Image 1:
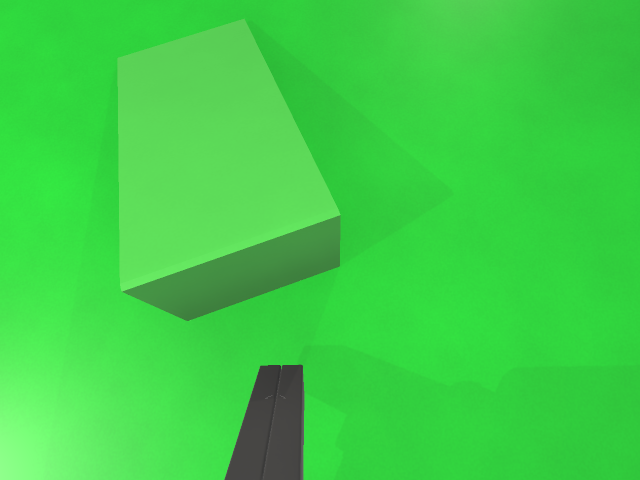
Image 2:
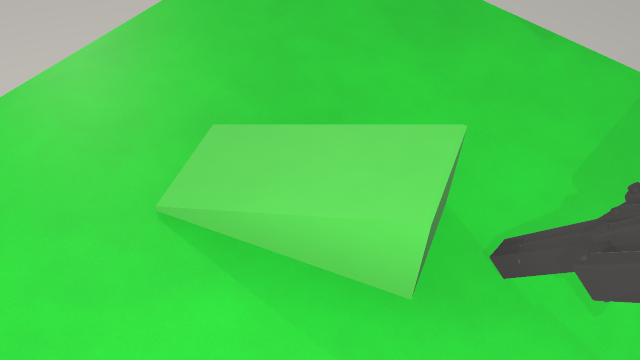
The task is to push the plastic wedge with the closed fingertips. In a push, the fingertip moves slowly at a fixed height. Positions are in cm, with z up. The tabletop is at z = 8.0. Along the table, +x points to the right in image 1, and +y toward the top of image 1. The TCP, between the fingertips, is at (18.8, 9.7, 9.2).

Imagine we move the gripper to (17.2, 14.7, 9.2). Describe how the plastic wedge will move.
It slides along with almost no turn.
